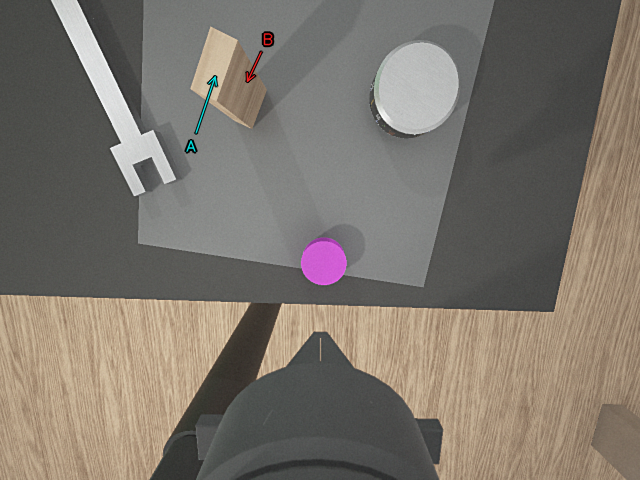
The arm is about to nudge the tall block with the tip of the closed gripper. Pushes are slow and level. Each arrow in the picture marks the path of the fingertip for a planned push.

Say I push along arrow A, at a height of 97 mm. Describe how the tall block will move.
It starts to tip over.
